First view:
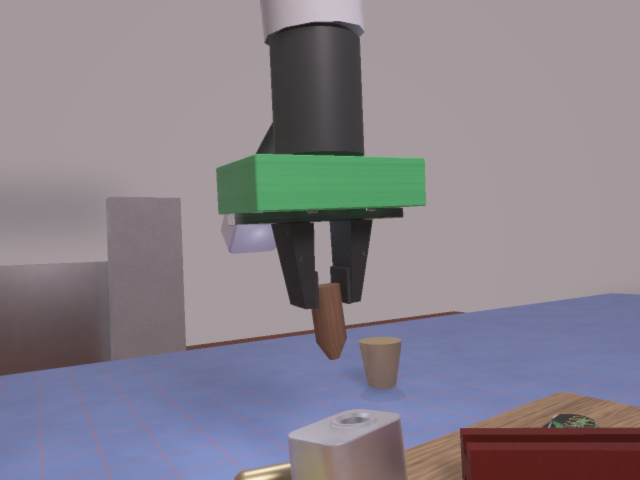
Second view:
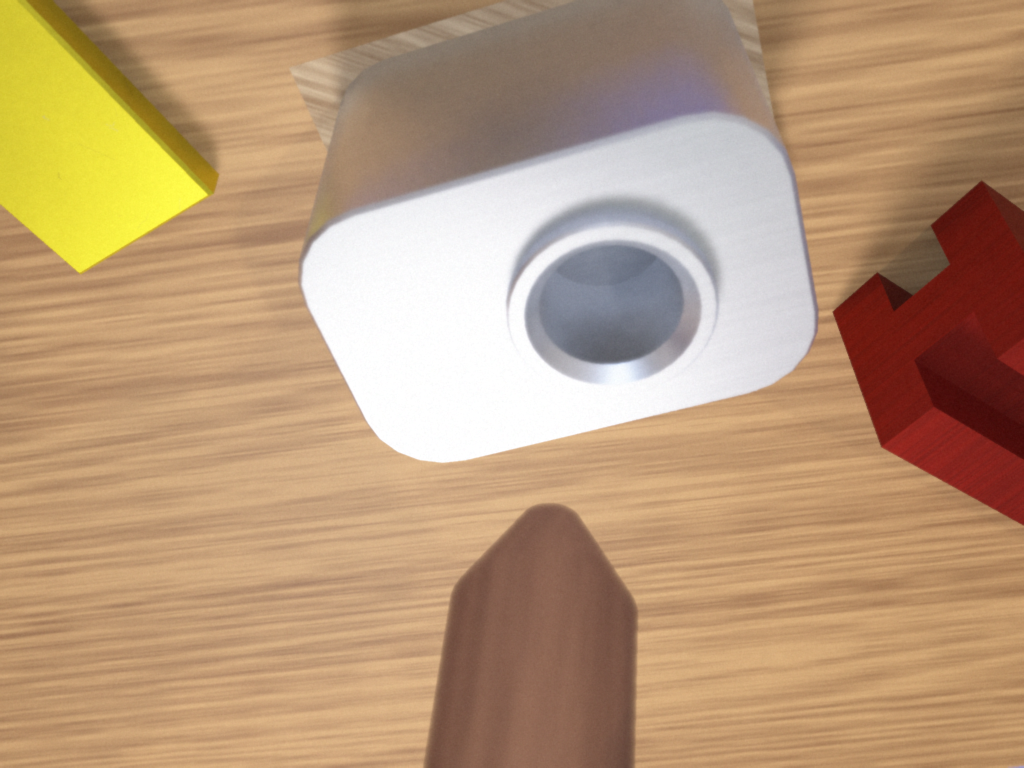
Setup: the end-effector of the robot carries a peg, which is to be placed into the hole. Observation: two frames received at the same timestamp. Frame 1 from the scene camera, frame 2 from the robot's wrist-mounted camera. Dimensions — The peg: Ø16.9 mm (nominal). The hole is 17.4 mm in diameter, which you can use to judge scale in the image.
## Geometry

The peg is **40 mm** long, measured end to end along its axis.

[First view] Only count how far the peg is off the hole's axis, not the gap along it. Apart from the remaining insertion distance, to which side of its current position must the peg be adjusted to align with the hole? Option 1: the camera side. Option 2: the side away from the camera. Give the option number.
2

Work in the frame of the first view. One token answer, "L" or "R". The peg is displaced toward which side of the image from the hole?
L

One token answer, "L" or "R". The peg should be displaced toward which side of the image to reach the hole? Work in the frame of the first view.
R

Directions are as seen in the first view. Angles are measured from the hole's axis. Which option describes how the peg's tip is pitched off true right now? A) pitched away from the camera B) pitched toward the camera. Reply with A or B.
A

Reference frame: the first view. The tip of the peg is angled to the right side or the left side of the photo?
It is angled to the right side.

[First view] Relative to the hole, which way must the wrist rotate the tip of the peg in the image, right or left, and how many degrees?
Left, 1.8 degrees
